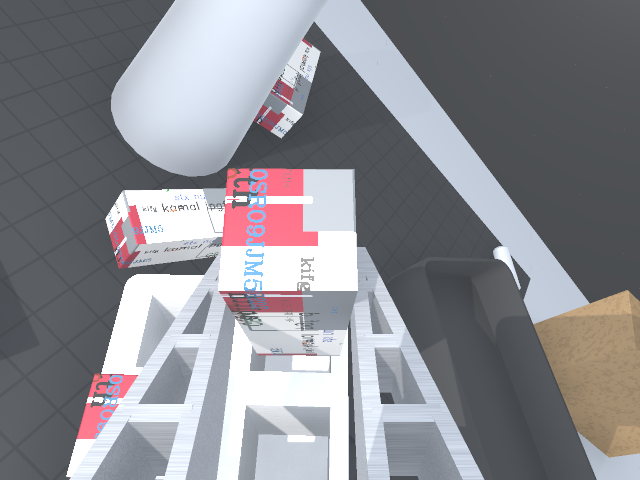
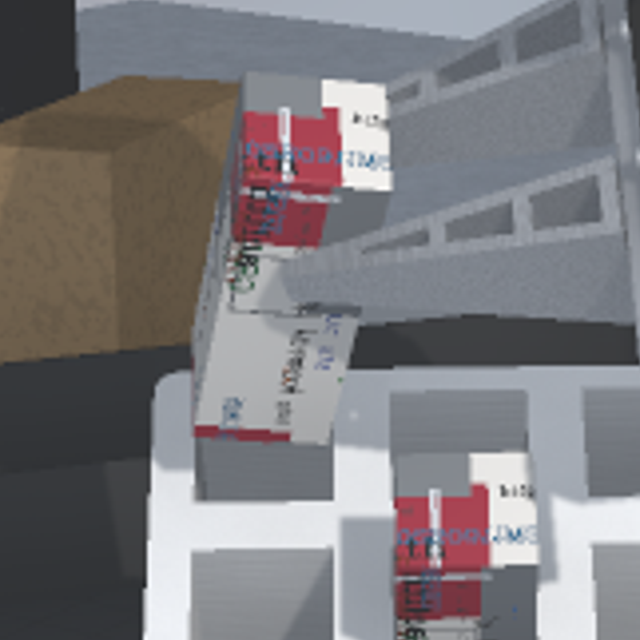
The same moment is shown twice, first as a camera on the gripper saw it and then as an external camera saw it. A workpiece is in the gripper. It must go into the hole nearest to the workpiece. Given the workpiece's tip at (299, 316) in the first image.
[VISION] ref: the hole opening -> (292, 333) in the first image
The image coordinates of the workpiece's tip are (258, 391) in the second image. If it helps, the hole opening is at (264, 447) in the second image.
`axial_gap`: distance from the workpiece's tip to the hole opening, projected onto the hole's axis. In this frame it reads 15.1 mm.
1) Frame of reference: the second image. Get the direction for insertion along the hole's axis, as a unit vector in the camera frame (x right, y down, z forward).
[-0.02, 0.59, 0.81]

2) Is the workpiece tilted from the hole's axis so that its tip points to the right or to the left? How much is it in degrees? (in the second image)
Left, 11 degrees

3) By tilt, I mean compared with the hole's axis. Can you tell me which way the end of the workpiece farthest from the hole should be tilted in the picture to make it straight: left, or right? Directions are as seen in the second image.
Left

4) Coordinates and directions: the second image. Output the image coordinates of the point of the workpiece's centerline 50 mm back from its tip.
(293, 233)

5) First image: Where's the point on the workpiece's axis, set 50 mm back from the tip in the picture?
(294, 271)

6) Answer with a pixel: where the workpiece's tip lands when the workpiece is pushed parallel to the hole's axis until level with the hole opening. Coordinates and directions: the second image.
(261, 435)

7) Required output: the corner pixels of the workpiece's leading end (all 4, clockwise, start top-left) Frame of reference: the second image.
(194, 337), (320, 347), (323, 446), (194, 436)

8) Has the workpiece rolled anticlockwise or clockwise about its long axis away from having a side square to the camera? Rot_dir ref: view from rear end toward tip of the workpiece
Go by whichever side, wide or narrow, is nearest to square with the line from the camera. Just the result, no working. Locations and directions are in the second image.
Anticlockwise

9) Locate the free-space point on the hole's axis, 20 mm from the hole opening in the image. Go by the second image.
(259, 388)

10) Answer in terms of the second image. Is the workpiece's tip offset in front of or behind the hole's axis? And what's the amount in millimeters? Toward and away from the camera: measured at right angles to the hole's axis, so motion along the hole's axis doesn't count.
Behind, 3.3 mm

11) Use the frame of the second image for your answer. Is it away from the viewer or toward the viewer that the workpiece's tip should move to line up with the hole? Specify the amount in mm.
Toward, 3.3 mm

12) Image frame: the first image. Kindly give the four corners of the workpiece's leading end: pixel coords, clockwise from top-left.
(263, 279), (337, 279), (338, 354), (259, 354)

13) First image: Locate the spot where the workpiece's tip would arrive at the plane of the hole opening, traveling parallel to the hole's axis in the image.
(300, 332)

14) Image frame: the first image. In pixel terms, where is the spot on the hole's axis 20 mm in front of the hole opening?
(290, 311)

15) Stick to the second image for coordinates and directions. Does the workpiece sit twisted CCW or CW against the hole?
It sits twisted 2° CCW.

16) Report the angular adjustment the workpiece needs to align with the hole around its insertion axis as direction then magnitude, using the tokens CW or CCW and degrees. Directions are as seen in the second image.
CW 2

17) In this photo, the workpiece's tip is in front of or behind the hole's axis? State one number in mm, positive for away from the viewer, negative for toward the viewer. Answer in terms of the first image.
0.1

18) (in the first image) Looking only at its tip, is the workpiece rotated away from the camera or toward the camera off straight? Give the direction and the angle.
Away from the camera, 11°

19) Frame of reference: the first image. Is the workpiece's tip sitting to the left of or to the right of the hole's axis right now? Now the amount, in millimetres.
Right, 3.3 mm
